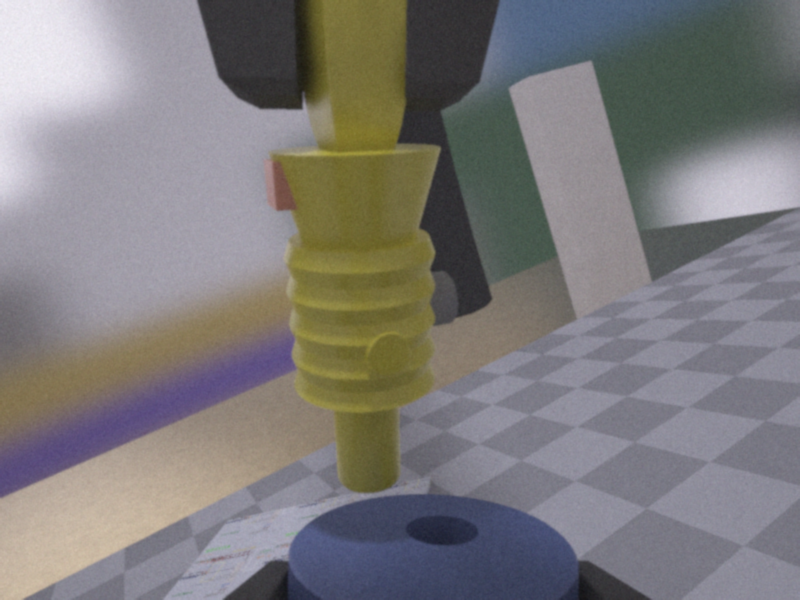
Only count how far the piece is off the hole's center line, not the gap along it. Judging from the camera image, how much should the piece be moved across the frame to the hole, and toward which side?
11 mm toward the right
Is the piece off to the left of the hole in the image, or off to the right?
It's off to the left.
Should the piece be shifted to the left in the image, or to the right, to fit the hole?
It should be shifted to the right.
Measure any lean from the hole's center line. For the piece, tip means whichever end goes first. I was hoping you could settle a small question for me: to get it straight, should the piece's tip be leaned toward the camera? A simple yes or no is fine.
Yes
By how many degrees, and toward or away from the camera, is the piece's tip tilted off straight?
17 degrees, away from the camera.
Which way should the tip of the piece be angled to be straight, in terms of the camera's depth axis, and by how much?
Toward the camera, 17°
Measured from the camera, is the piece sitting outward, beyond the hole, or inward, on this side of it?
Outward
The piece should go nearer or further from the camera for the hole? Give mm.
Nearer, 1 mm.
